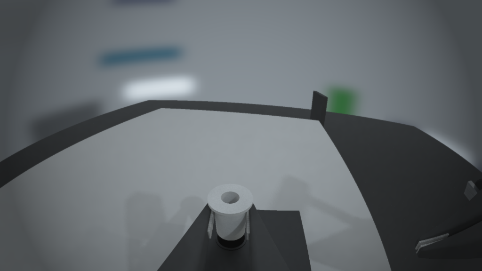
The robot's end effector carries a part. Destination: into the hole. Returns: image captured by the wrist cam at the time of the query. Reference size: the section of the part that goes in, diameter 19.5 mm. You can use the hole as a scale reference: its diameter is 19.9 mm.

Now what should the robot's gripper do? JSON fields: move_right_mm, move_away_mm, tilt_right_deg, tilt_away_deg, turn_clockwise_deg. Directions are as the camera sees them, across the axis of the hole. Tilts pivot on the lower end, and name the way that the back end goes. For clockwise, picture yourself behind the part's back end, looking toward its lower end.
{"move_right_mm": 0.0, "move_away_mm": 0.1, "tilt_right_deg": 0, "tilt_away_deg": 0, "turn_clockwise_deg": 0}
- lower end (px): [230, 229]
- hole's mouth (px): [231, 237]
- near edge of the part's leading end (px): [231, 240]
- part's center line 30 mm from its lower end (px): [230, 197]
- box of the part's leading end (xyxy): [216, 218, 245, 240]
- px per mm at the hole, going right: 1.4
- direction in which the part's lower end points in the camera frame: [-0.02, 0.93, 0.36]
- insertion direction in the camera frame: [-0.02, 0.93, 0.36]
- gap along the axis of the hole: 9.7 mm
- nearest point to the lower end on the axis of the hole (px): [230, 229]
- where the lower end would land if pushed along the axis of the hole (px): [231, 237]
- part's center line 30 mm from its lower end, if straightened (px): [230, 197]
